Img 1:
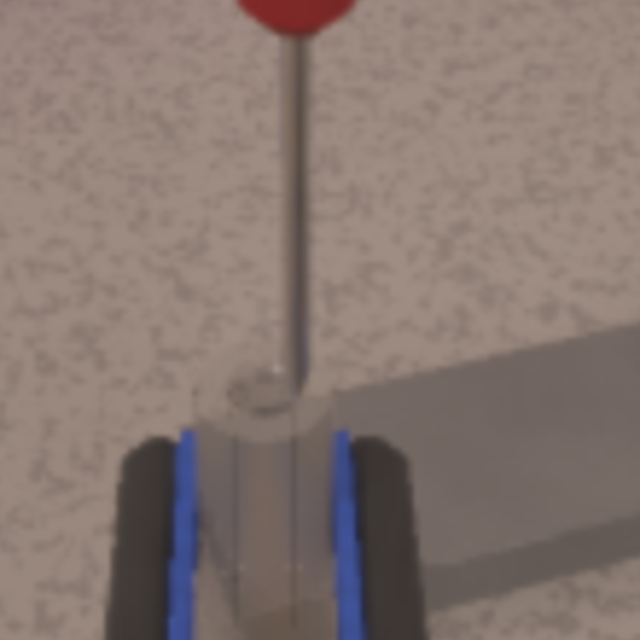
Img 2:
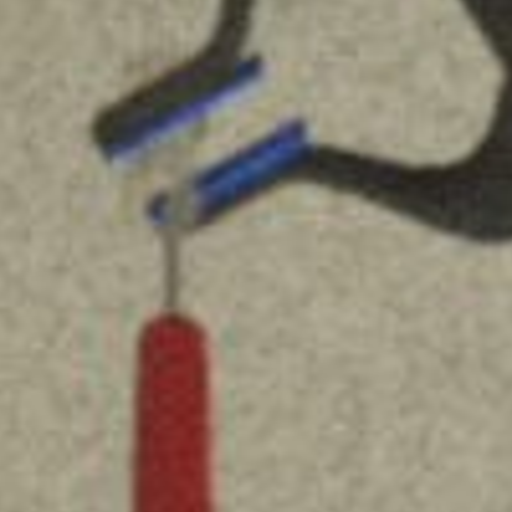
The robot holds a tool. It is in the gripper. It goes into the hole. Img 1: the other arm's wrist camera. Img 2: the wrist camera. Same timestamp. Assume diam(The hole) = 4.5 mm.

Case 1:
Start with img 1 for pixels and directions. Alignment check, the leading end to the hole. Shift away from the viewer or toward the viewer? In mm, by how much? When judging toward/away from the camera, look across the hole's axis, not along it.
Away, 3 mm

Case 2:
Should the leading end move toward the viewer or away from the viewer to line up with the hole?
Away

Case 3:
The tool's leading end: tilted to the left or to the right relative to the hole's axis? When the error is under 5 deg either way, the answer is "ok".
ok
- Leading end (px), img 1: (296, 404)
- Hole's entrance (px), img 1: (263, 388)
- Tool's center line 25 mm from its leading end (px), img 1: (295, 79)
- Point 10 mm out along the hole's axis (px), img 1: (262, 267)
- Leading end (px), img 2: (171, 189)
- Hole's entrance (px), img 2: (160, 208)
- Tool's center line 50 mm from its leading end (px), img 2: (171, 468)
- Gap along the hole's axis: 1 mm
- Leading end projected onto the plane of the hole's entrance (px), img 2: (171, 183)
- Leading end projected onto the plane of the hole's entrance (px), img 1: (296, 422)

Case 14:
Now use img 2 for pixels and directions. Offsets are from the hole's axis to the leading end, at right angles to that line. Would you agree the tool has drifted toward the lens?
Yes
